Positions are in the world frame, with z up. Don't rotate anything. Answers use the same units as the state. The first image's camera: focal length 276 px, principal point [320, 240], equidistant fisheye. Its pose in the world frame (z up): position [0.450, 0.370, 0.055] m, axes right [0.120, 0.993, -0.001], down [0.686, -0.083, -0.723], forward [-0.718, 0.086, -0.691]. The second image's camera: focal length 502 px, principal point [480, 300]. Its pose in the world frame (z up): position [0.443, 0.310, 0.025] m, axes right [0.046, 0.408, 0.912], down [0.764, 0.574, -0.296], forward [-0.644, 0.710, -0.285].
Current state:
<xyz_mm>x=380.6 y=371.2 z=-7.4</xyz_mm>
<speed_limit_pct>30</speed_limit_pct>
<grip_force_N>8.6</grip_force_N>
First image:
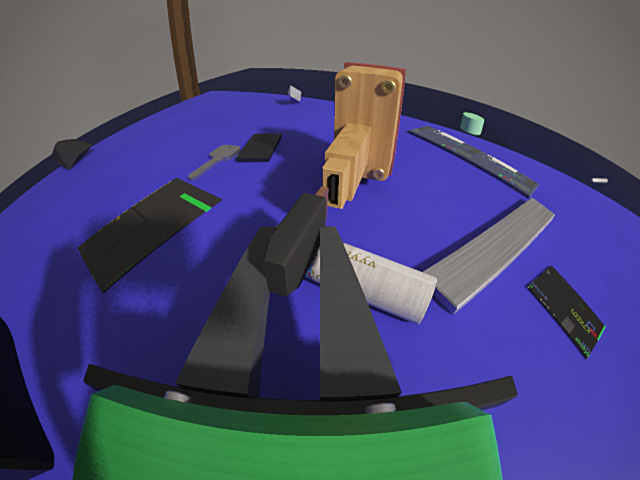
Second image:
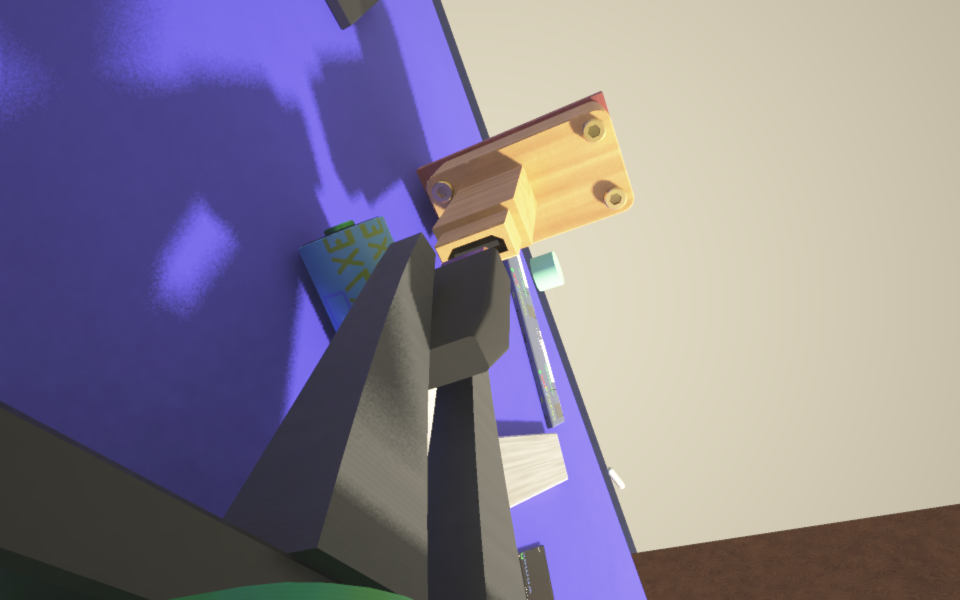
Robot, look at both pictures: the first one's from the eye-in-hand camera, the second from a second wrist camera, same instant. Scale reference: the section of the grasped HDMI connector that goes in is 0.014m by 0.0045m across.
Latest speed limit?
30%
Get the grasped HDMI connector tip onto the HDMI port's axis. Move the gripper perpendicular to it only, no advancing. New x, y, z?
x=381.1 y=372.2 z=-7.4
